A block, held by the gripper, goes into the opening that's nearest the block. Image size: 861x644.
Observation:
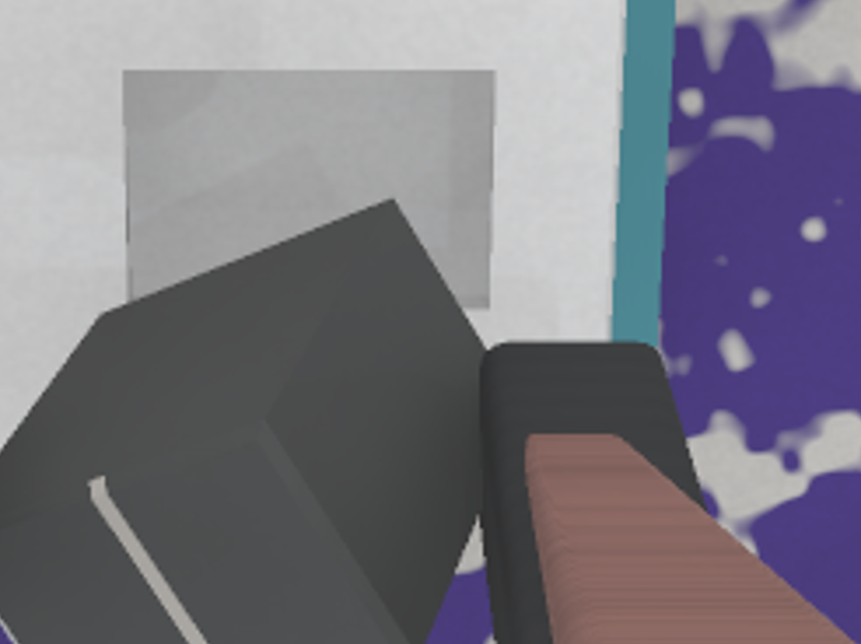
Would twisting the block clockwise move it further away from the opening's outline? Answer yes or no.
No
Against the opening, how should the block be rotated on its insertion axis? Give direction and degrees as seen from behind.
Clockwise 31°
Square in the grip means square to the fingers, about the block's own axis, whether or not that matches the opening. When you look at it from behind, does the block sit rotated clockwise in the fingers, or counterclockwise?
counterclockwise
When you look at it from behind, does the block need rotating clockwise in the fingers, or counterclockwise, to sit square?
clockwise
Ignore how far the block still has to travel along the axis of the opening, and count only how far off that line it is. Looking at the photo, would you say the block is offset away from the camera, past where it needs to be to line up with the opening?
Yes
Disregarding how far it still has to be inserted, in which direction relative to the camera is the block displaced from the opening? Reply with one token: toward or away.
away
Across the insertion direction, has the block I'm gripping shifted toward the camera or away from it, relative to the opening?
It has shifted away from the camera.
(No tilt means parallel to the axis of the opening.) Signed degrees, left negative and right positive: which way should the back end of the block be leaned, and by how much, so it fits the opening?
+18°
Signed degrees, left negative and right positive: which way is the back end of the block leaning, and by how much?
-18°
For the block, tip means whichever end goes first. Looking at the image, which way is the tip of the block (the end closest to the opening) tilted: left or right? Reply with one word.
right
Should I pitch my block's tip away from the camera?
Yes.
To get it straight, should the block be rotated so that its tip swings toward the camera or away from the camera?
Away from the camera
